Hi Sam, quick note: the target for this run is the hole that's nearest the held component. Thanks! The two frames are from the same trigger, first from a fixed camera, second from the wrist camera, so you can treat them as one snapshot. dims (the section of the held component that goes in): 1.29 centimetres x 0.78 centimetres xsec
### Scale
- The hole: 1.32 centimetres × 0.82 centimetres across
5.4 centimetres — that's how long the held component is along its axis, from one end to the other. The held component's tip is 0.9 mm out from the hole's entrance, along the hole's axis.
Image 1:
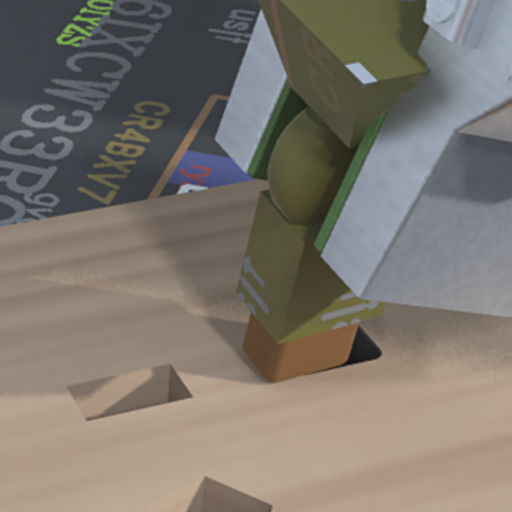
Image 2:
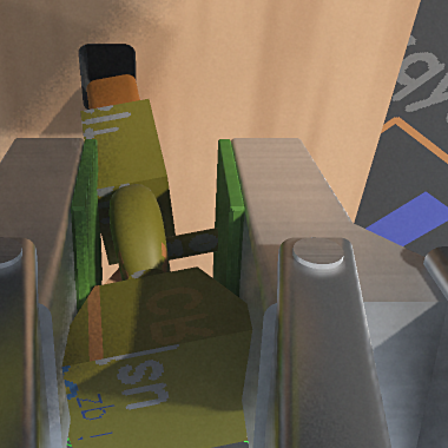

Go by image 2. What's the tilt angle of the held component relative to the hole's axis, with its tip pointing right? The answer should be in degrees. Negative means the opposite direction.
-8.6

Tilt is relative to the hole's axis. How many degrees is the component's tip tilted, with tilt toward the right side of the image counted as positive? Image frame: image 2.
-8.6°

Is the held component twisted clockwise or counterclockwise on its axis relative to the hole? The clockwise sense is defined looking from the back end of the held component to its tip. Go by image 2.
counterclockwise

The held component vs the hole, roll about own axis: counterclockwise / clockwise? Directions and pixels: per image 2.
counterclockwise

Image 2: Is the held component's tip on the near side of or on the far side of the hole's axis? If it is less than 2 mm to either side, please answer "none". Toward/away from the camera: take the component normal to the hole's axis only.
far side

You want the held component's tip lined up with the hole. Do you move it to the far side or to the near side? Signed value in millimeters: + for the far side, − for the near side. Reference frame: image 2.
-5

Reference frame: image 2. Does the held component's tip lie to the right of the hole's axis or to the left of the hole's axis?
right

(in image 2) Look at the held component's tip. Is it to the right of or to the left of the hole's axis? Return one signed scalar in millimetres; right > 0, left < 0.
1

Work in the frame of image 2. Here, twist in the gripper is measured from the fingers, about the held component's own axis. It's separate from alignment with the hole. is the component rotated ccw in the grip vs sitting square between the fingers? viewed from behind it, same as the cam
yes

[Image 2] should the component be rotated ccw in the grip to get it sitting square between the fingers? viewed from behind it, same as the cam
no

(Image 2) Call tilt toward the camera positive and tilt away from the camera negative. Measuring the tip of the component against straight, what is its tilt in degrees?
-3.6°

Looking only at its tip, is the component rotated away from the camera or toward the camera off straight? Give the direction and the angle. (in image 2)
Away from the camera, 3.6°

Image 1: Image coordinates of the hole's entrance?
(325, 348)

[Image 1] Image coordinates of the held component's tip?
(294, 354)

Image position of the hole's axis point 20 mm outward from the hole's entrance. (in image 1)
(341, 221)

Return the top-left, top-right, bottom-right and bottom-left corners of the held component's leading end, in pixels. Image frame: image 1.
(240, 346), (317, 325), (348, 362), (269, 385)

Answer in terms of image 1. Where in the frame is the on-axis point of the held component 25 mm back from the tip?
(336, 207)

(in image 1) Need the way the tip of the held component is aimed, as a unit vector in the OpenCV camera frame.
[-0.09, 0.74, 0.67]

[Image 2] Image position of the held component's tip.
(115, 107)

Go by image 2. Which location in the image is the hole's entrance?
(108, 79)

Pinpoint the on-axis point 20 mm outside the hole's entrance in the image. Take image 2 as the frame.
(102, 170)

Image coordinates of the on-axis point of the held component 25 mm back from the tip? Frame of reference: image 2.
(136, 219)

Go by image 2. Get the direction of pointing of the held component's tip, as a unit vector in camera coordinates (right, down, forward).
[-0.15, -0.69, 0.71]

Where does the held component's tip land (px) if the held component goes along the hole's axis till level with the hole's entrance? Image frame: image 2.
(115, 103)

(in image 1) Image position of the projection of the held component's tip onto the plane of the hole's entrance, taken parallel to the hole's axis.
(293, 360)

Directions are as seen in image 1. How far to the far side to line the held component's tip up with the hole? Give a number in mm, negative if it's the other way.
3

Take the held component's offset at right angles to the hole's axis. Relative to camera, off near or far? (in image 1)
Near
